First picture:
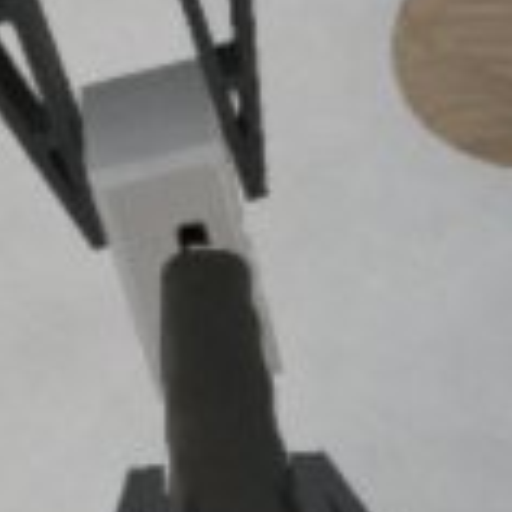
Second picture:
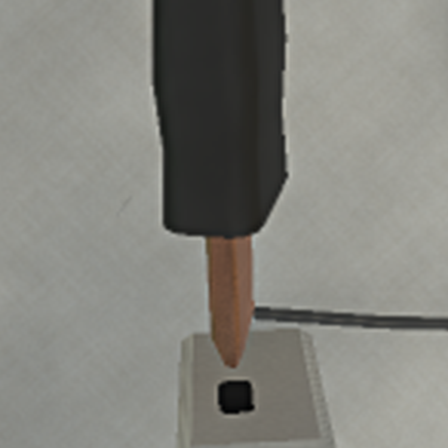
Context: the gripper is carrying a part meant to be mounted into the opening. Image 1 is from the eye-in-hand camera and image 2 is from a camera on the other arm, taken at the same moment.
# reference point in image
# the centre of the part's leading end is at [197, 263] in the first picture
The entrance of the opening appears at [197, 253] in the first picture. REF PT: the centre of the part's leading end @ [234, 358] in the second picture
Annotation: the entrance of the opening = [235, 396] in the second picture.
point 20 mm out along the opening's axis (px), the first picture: [212, 337]
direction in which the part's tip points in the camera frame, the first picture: [-0.11, -0.42, 0.90]
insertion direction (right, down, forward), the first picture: [-0.14, -0.54, 0.83]
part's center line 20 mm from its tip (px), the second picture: [227, 189]
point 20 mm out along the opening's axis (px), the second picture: [227, 226]
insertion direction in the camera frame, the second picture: [0.02, 0.90, 0.44]
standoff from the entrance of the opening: 5.4 mm
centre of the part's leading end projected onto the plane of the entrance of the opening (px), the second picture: [236, 402]
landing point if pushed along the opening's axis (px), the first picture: [193, 242]

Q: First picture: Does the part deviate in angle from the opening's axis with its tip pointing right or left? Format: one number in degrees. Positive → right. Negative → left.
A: +1

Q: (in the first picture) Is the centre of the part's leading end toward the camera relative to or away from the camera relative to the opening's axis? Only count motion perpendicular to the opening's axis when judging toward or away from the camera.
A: toward

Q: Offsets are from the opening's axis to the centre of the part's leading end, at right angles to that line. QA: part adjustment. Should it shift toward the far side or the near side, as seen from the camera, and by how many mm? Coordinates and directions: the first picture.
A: Far side, 1.6 mm

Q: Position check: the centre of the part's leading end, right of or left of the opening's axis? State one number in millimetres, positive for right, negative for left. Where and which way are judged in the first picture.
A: -0.2

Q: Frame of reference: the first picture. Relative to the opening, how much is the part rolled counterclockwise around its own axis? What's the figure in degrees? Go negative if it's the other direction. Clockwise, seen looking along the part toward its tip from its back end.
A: -15

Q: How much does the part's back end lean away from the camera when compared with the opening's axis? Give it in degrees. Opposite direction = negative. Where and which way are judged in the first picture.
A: -8

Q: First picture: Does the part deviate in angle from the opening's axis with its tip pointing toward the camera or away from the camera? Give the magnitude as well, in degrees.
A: away, 8 degrees
